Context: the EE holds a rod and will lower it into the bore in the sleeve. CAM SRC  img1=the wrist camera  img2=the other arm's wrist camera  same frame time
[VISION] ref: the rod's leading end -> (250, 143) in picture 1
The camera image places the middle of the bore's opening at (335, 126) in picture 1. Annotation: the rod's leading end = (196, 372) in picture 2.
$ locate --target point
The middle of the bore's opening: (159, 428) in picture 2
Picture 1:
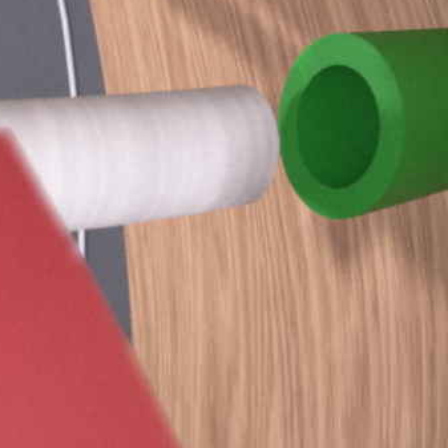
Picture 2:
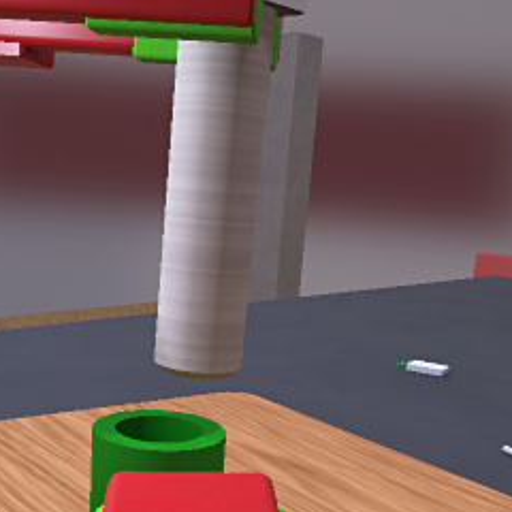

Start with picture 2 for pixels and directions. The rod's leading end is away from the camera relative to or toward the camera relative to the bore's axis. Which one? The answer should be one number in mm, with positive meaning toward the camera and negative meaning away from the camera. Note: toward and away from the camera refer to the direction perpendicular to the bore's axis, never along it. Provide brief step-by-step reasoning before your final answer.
Picture 2: tip at (196, 372), bore at (159, 428)
Picture 1: tip at (250, 143), bore at (335, 126)
Let g be the gap along the axis, d the offset away from picture 2's camera, and s the offset to the right in picture 2
s ≈ 7.3 mm
In picture 2 it looks 12.5 mm out along the axis: 0.95 g + 0.3 d - 0.01 s = 12.5
In picture 1 it looks 0.8 mm across the axis (down is positive): 0.92 d - 0.39 s = 0.8
Solving: g = 12.0 mm, d = 4.0 mm
So: -4.0

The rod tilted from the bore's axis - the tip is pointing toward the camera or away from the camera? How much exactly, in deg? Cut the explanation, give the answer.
Toward, 1°

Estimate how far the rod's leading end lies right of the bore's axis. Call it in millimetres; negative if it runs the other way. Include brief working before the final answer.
Tip at (196, 372), bore at (159, 428)
Gap along the axis ≈ 11.9 mm
Pushed straight in, it lands at (193, 425)
Its miss has a component of 33.6 px right
Scale that way ≈ 4.62 px/mm
Offset = 33.6 / 4.62 = 7.3 mm
So: 7.3

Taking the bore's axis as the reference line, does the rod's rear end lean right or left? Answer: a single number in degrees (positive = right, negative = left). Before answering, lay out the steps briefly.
Tip at (196, 372)
50 mm back along its center line: (218, 129)
If it were straight, that would be at (212, 128)
The difference has a component of 6.2 px right
At about 5.01 px/mm, that's 6.2 / 5.01 = 1.2 mm
Its rear end leans asin(1.2 / 50) = 1° that way, so its tip points left
So: 1
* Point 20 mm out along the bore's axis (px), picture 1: (246, 139)
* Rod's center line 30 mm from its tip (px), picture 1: (86, 162)
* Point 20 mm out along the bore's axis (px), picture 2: (164, 337)
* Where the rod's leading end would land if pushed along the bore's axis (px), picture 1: (301, 136)

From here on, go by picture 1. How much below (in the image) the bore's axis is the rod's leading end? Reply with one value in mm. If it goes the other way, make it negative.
0.8

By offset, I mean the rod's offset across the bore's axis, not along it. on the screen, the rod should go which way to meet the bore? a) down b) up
b
